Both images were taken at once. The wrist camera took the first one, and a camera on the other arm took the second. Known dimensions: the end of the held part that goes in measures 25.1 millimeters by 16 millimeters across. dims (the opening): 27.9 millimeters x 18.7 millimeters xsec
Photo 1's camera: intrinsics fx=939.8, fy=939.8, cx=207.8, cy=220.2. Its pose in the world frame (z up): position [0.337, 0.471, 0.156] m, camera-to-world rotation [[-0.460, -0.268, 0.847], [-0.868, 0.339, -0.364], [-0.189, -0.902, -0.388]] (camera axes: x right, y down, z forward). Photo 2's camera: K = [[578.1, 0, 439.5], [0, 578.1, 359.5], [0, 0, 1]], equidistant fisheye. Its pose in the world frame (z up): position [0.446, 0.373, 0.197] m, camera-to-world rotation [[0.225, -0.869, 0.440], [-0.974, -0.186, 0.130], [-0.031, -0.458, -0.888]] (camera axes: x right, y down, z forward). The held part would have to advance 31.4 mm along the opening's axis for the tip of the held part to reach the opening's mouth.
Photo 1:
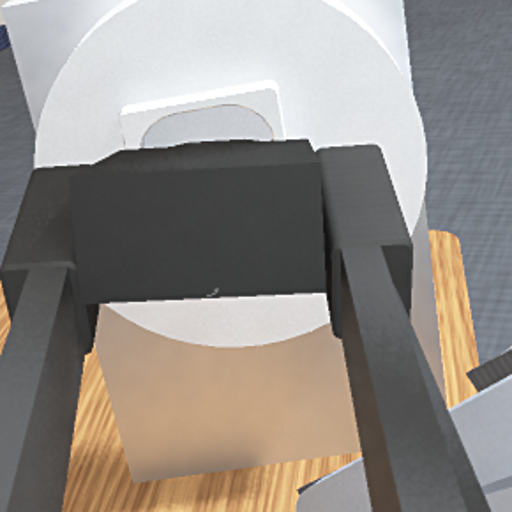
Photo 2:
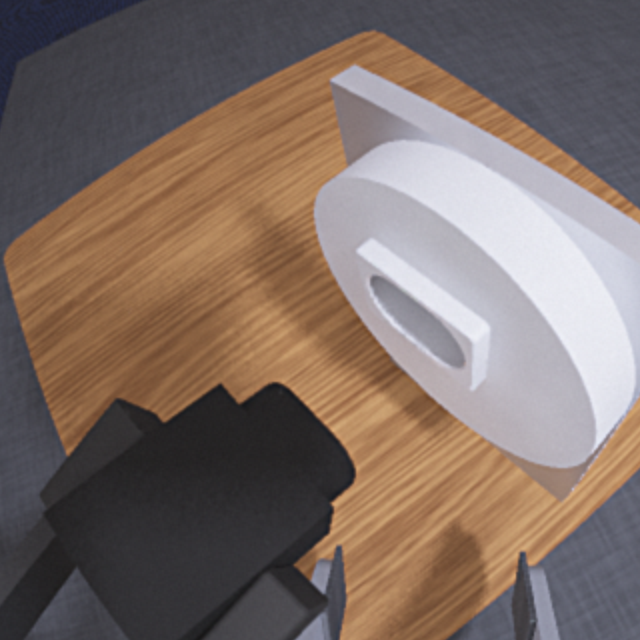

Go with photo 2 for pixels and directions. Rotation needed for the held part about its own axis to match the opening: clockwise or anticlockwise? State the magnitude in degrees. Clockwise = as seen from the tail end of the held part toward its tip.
6° anticlockwise

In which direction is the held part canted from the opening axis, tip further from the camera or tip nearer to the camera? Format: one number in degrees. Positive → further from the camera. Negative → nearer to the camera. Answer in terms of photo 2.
14

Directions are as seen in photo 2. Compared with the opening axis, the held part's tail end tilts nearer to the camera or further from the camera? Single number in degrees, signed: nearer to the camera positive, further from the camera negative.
14

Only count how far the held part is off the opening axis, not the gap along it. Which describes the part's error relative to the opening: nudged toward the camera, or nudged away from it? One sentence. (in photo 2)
It's nudged toward the camera.

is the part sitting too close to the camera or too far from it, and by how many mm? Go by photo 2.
too close to the camera, 5.9 mm

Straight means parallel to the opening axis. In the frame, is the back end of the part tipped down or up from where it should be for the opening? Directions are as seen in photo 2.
up
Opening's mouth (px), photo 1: (207, 154)
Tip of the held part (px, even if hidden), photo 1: (219, 186)
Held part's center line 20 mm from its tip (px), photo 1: (212, 202)
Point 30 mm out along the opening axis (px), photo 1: (202, 211)
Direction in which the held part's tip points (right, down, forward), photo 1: [0.07, -0.16, 0.99]
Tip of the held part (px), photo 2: (312, 431)
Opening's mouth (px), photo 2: (414, 323)
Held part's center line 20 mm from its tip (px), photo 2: (229, 496)
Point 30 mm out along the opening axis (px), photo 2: (309, 421)
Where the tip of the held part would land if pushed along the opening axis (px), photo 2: (427, 322)
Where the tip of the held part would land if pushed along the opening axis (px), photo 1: (222, 129)
